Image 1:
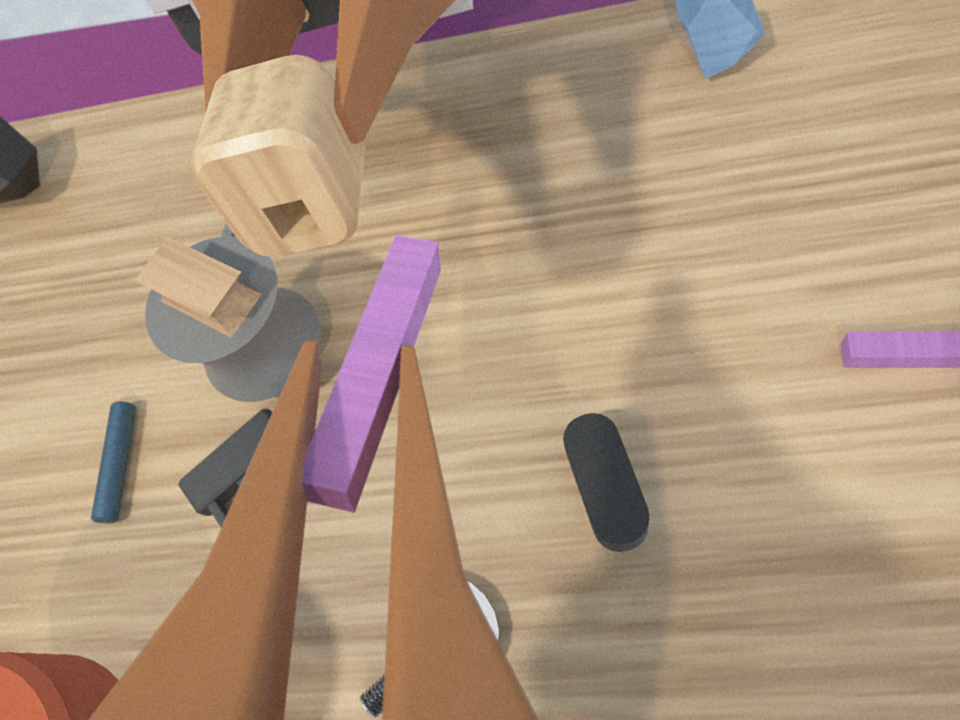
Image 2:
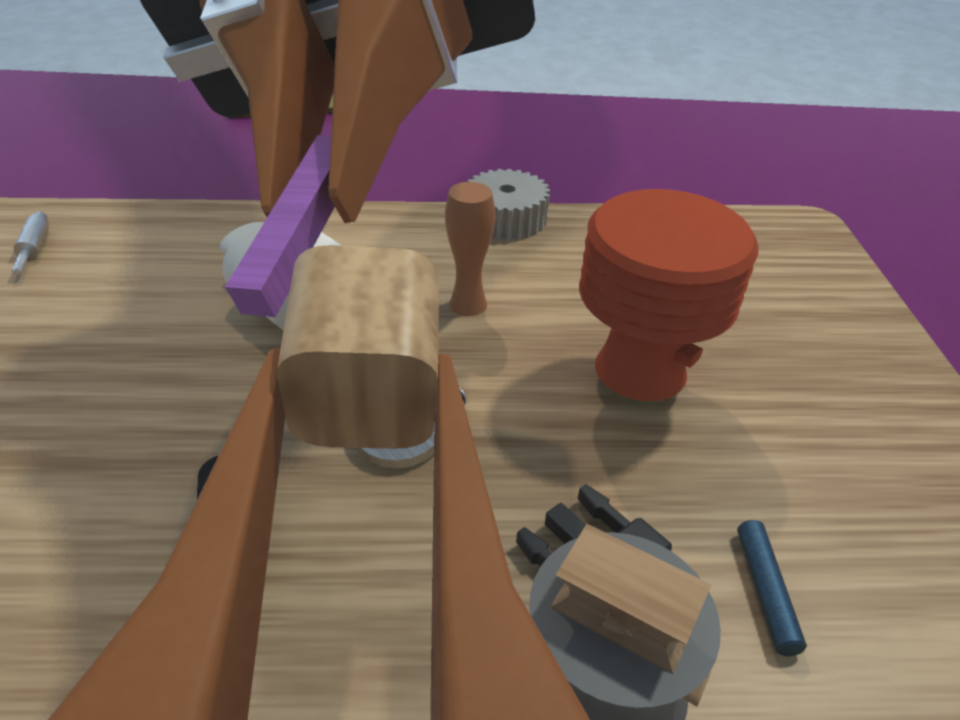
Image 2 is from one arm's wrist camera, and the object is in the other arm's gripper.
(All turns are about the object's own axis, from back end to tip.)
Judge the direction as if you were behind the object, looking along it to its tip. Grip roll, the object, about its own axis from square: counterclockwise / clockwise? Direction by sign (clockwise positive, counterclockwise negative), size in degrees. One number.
-7
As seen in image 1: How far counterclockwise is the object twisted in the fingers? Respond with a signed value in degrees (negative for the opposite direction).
7
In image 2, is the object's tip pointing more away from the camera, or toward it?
Toward
